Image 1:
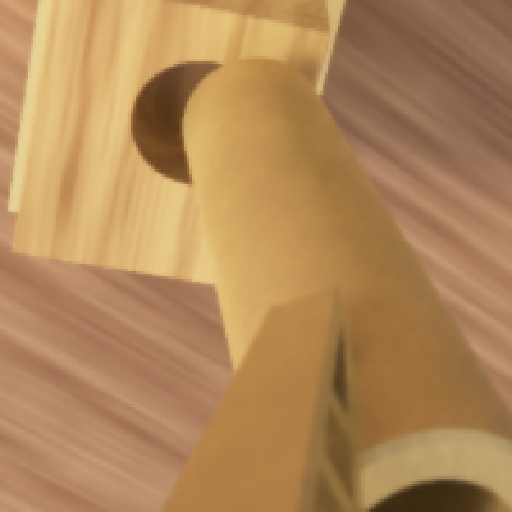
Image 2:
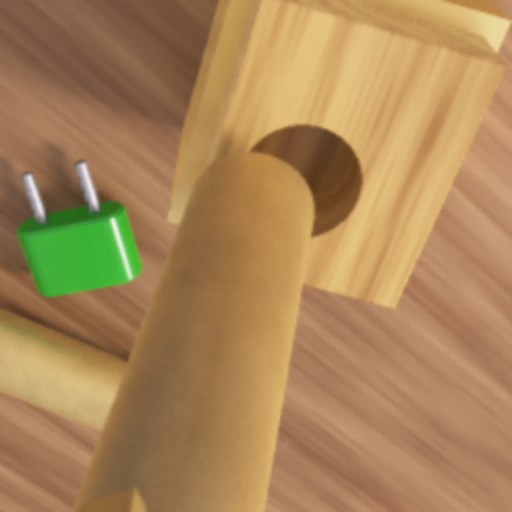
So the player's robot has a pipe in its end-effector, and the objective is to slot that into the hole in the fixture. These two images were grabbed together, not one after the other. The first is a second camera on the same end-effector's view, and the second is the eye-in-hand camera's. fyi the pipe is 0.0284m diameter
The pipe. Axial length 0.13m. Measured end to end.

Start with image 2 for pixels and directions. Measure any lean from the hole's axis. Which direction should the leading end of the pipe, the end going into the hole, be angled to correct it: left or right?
left
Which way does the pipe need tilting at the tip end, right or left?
Left
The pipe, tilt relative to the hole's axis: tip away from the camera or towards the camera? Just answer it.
Towards
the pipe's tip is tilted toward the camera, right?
yes
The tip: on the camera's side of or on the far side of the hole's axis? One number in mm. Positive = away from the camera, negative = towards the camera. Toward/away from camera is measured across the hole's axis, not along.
+1.8
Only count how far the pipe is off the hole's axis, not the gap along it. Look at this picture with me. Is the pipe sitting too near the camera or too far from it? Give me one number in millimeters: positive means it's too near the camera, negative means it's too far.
-1.8 mm
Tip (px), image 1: (254, 126)
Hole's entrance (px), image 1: (201, 125)
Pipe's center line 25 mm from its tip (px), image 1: (272, 170)
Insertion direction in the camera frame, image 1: [-0.10, -0.42, 0.90]
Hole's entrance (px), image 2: (300, 183)
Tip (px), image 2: (251, 208)
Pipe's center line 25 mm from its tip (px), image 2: (234, 270)
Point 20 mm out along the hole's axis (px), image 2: (304, 221)
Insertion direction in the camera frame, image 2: [0.07, -0.54, 0.84]
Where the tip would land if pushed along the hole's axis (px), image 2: (251, 194)
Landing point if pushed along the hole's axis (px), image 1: (254, 109)
